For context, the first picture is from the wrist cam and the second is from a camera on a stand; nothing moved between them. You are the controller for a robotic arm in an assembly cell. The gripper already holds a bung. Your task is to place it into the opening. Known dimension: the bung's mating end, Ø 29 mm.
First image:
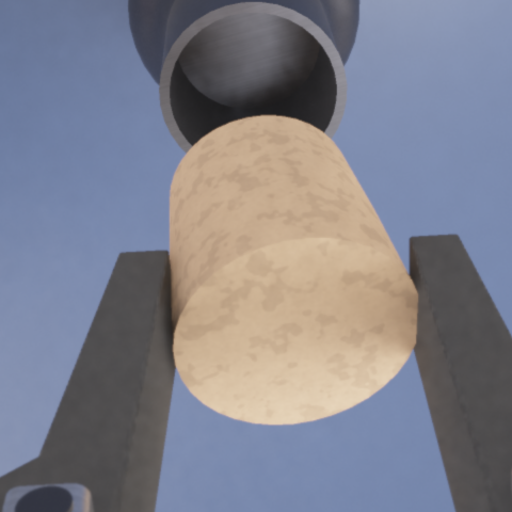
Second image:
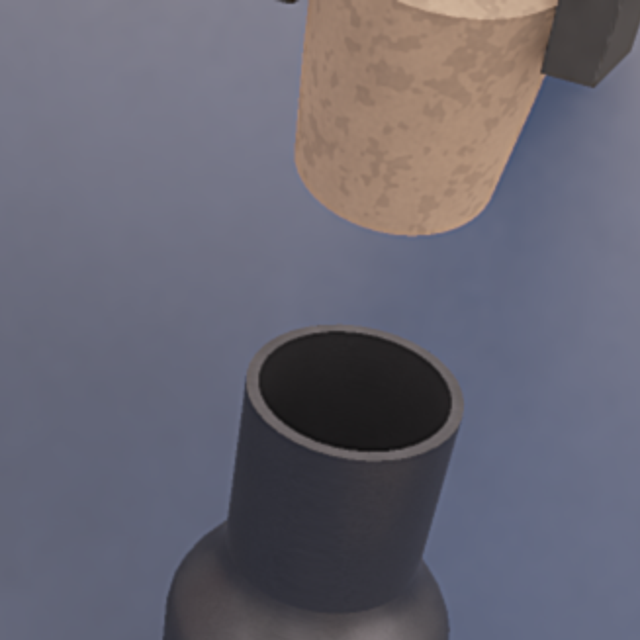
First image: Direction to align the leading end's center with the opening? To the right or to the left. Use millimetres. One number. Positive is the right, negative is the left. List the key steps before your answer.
Leading end at [260, 194], opening at [253, 94]
Gap along the axis ≈ 36.5 mm
Pushed straight in, it lands at [251, 102]
Its miss has a component of 3.0 px to the left
Scale that way ≈ 5.62 px/mm
Offset = 3.0 / 5.62 = 0.5 mm
Answer: 0.5
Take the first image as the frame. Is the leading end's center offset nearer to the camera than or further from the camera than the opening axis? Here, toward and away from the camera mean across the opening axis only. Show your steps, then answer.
The first image: leading end at [260, 194], opening at [253, 94]
The second image: leading end at [394, 164], opening at [355, 389]
Let g be the gap along the axis, d the offset away from the first image's camera, and s the offset to the right in the first image
s ≈ -0.5 mm
In the first image it looks 14.5 mm out along the axis: 0.36 g + 0.93 d = 14.5
In the second image it looks 28.9 mm out along the axis: 0.81 g - 0.56 d - 0.16 s = 28.9
Solving: g = 36.6 mm, d = 1.4 mm
Answer: further
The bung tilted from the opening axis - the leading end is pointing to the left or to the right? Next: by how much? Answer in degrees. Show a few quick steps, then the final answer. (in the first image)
Leading end at [260, 194]
30 mm back along its center line: [298, 333]
If it were straight, that would be at [272, 306]
The difference has a component of 23.7 px to the right
At about 8.25 px/mm, that's 23.7 / 8.25 = 2.9 mm
Its back end leans asin(2.9 / 30) = 6° that way, so its leading end points to the left
Answer: 6° left
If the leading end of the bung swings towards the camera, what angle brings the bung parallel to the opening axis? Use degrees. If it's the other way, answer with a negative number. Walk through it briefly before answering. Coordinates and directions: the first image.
Leading end at [260, 194]
30 mm back along its center line: [298, 333]
If it were straight, that would be at [272, 306]
The difference has a component of 32.1 px further from the camera
At about 6.85 px/mm, that's 32.1 / 6.85 = 4.7 mm
Its back end leans asin(4.7 / 30) = 9° that way, so its leading end points nearer to the camera
Answer: -9
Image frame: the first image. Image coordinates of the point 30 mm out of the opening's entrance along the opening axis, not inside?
[261, 166]
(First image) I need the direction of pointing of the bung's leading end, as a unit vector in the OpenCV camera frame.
[-0.18, -0.60, 0.78]
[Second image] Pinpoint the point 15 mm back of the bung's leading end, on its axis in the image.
[421, 60]
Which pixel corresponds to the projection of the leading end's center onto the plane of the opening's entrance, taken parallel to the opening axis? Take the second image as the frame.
[348, 392]
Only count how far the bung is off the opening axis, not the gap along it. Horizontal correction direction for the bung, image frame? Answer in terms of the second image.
right
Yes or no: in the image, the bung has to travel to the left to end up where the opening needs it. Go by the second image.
No
